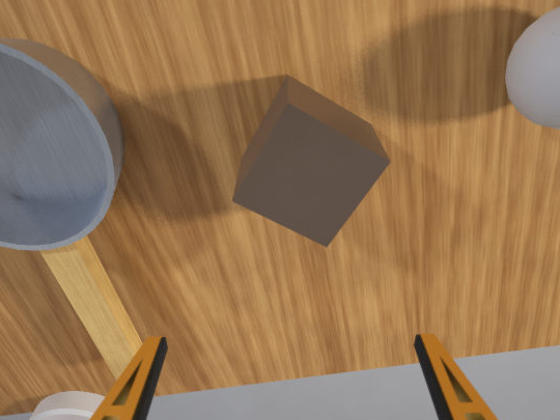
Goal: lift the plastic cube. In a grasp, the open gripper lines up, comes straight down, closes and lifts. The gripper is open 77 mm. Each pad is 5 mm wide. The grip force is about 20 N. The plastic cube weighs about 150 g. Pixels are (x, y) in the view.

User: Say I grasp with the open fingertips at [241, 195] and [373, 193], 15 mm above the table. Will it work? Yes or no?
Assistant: No
